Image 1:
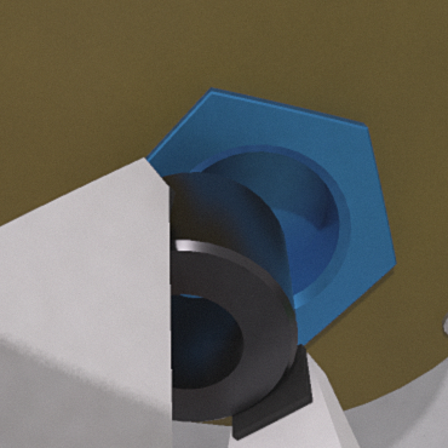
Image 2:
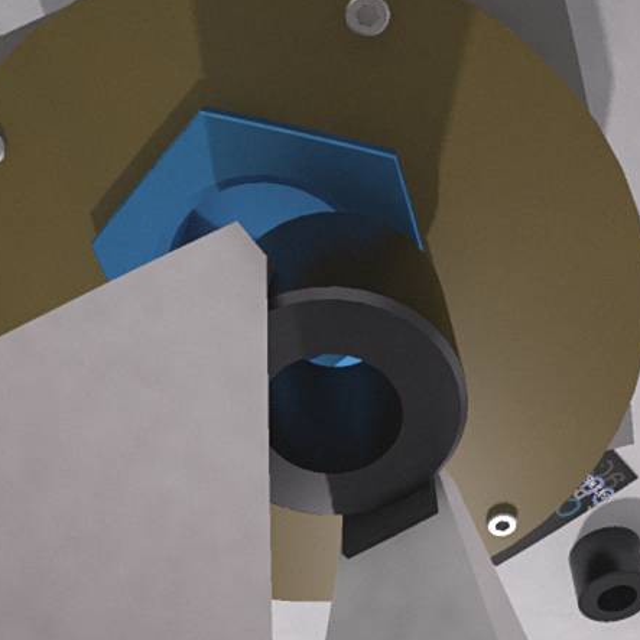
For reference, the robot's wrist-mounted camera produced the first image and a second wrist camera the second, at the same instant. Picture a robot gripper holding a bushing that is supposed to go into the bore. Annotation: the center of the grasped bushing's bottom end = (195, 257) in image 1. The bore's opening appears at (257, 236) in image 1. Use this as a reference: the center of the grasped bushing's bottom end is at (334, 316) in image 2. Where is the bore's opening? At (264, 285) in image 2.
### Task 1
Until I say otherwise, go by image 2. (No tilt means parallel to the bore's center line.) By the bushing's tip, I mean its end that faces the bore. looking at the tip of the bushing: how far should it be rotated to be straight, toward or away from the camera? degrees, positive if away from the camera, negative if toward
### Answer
-3°
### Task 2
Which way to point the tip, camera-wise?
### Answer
Toward the camera.
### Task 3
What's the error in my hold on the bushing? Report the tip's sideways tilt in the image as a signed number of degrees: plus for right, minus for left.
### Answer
-2°
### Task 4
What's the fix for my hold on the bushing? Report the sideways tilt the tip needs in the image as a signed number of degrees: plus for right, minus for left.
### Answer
2°
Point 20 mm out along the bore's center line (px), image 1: (266, 285)
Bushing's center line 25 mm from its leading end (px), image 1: (185, 336)
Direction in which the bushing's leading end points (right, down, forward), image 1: [0.04, -0.46, 0.89]
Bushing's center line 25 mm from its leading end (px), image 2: (330, 408)
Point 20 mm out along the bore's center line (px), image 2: (243, 347)
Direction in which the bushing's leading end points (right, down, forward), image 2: [0.04, -0.46, 0.89]
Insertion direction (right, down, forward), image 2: [0.09, -0.48, 0.87]
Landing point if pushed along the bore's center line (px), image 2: (338, 288)
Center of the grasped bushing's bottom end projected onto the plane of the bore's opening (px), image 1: (196, 236)
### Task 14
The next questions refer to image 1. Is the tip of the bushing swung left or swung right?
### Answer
It's swung right.
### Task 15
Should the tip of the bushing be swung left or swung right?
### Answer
It should be swung left.
